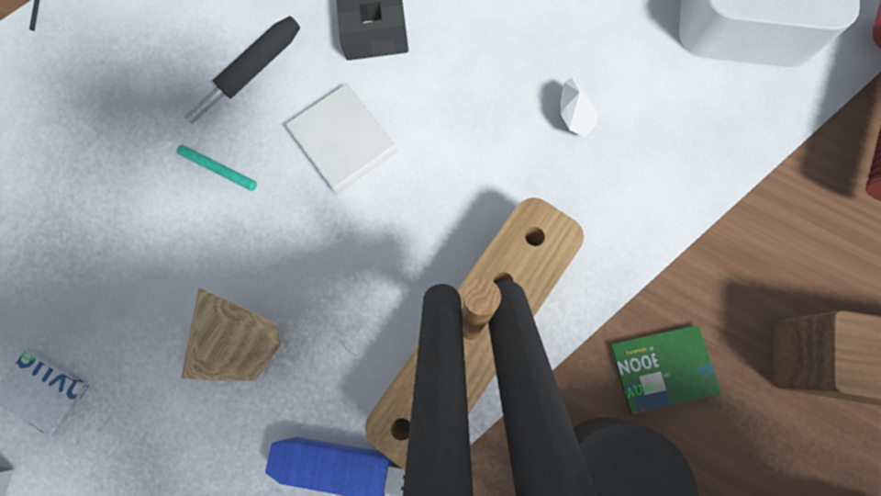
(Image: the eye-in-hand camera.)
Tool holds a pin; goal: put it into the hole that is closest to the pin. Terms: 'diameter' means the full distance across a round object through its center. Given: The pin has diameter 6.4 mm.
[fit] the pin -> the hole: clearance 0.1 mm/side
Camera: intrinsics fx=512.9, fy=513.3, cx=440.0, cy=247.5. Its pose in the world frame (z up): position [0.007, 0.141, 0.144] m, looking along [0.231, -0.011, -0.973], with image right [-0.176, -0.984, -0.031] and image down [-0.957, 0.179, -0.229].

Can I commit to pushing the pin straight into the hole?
Yes. It's lined up and straight, so push it straight in.
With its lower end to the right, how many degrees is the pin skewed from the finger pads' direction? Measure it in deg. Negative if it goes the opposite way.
0
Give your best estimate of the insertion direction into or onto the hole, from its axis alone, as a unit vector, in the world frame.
[0.00, 0.00, -1.00]
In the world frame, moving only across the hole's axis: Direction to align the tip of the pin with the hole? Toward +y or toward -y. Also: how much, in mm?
0 mm
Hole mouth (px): (470, 329)
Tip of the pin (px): (470, 329)
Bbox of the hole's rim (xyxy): [460, 318, 481, 339]
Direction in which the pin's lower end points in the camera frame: [0.03, 0.23, 0.97]
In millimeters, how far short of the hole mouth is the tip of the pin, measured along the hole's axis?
Can't tell exactly from nearly end-on: probably 0 to 13 mm. A look from the side would help.
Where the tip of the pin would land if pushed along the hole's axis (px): (470, 329)
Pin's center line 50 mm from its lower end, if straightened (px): (477, 312)
